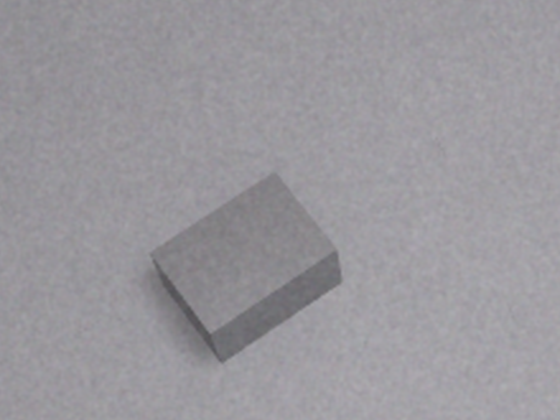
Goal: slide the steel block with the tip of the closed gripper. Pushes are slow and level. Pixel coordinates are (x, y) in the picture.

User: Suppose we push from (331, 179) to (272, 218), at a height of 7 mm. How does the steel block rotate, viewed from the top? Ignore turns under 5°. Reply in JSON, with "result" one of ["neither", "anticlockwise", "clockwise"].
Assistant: {"result": "anticlockwise"}
